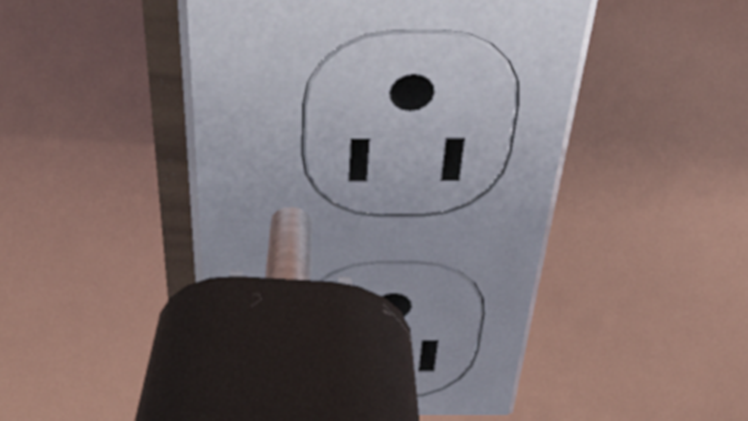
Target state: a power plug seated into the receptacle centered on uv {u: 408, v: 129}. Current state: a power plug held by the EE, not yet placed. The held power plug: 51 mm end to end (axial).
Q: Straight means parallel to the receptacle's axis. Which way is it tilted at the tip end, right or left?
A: right

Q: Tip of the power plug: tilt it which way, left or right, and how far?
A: 4° to the left

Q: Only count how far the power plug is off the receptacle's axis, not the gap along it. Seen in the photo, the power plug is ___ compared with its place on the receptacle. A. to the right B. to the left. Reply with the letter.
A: B

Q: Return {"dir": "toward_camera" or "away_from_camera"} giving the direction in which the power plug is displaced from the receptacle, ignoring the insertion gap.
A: {"dir": "away_from_camera"}

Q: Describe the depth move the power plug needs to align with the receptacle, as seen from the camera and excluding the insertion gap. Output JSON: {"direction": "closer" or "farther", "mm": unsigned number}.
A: {"direction": "closer", "mm": 3}
